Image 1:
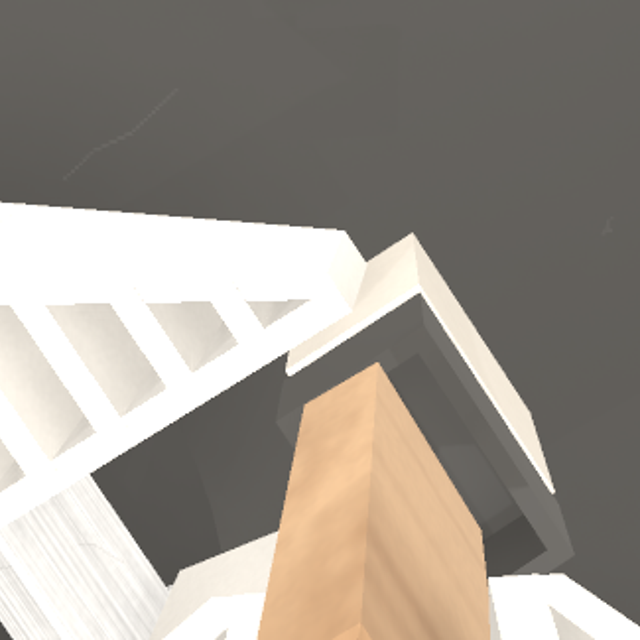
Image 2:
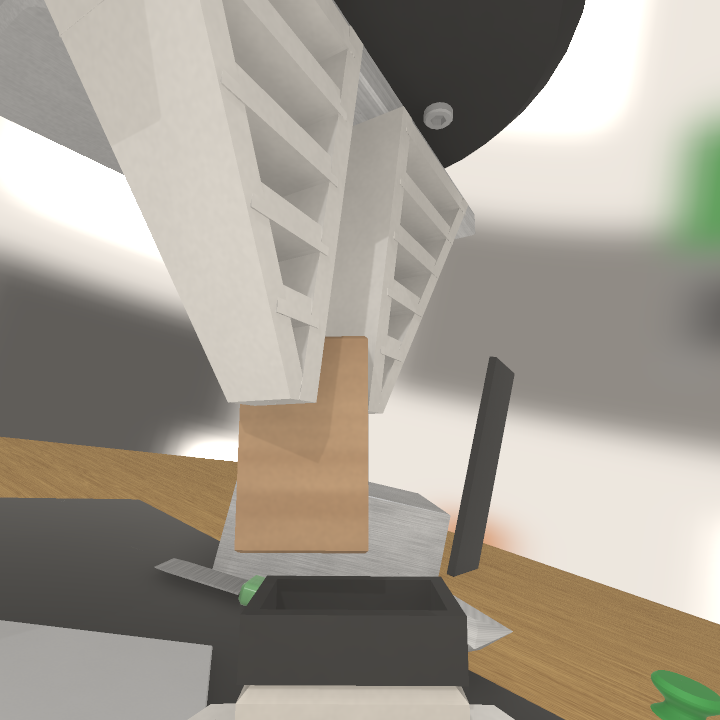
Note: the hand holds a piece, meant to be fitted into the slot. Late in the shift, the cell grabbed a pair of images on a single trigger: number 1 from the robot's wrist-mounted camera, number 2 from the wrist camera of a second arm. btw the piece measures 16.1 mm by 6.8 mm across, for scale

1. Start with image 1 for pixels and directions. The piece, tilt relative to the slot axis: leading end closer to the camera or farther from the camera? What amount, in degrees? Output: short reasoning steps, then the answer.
If it were straight, the piece would be seen about 32° from end-on
It's seen about 33° from end-on
Its rear end leans 33 - 32 = 1° farther from the camera, so its leading end points closer to the camera
Answer: 1° closer
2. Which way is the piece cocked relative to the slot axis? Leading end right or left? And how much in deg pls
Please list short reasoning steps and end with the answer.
Leading end at [393, 464]
10 mm back along its center line: [390, 555]
If it were straight, that would be at [396, 553]
The difference has a component of 5.9 px left
At about 14.48 px/mm, that's 5.9 / 14.48 = 0.4 mm
Its rear end leans asin(0.4 / 10) = 2° that way, so its leading end points right
Answer: 2° right
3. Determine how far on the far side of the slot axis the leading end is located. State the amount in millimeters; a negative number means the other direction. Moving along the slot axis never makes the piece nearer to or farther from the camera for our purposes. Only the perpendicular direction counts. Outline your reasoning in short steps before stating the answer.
Image 1: leading end at [393, 464], slot at [426, 489]
Image 2: leading end at [305, 546], slot at [354, 593]
Let g be the gap along the axis, d the offset away from image 1's camera, and s the offset to the right in image 1
s ≈ -2.6 mm
In image 1 it looks -1.9 mm out along the axis: 0.55 g + 0.84 d + 0.02 s = -1.9
In image 2 it looks 5.2 mm out along the axis: 0.96 g - 0.14 d + 0.25 s = 5.2
Solving: g = 5.3 mm, d = -5.7 mm
Answer: -5.7
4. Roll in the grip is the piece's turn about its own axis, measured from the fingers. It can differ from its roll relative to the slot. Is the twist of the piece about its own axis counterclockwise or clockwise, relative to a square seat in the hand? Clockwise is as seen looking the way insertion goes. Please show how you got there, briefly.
Across its leading end, its midline runs from [356, 485] to [429, 443]
Square in the fingers, that would run from [350, 466] to [435, 463]
So it's rolled about 29° counterclockwise
Answer: counterclockwise
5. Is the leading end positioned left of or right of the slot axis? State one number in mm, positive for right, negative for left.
-2.6
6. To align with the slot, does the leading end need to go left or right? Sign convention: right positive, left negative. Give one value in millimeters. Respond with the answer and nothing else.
2.6
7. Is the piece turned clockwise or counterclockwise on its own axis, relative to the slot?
clockwise
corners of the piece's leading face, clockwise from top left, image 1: [305, 402], [378, 359], [480, 527], [408, 569]
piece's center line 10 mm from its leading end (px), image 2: [306, 465]
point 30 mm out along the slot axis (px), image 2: [356, 355]
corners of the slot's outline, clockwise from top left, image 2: [277, 579], [430, 580], [447, 610], [259, 609]
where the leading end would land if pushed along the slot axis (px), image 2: [303, 591]
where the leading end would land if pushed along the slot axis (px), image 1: [391, 426]
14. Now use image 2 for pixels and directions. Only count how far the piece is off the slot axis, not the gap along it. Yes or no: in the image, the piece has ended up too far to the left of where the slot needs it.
Yes
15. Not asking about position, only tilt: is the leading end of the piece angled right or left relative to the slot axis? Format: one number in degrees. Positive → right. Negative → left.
1
